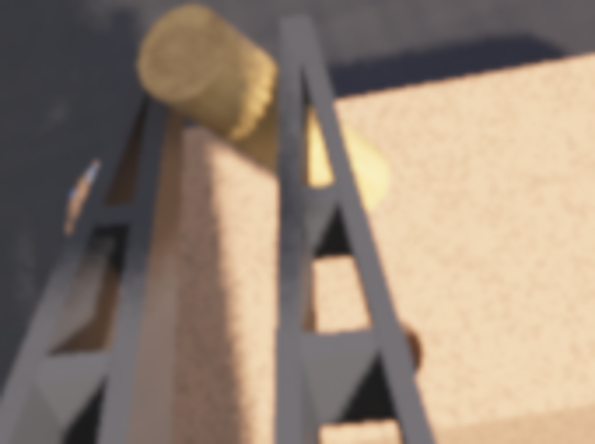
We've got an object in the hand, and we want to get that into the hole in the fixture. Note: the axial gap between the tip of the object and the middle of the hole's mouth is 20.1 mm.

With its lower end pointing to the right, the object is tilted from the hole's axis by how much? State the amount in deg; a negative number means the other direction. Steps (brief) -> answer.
Lower end at (352, 177)
30 mm back along its center line: (226, 84)
If it were straight, that would be at (326, 40)
The difference has a component of 107.2 px to the left
At about 10.89 px/mm, that's 107.2 / 10.89 = 9.8 mm
Its top leans asin(9.8 / 30) = 19° that way, so its lower end points to the right
So: 19
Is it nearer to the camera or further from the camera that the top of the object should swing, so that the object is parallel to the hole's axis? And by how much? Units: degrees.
further, 3°
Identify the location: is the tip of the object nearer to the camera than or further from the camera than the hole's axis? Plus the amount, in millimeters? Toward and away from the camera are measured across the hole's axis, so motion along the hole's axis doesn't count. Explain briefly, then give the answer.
Lower end at (352, 177), hole at (384, 353)
Gap along the axis ≈ 20.1 mm
Pushed straight in, it lands at (365, 243)
Its miss has a component of 111.9 px further from the camera
Scale that way ≈ 7.63 px/mm
Offset = 111.9 / 7.63 = 14.7 mm
So: further, 14.7 mm
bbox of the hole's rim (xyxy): [345, 315, 424, 393]
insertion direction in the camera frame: [0.14, 0.47, 0.87]
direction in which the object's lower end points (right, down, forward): [0.44, 0.34, 0.83]
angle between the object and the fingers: 71°
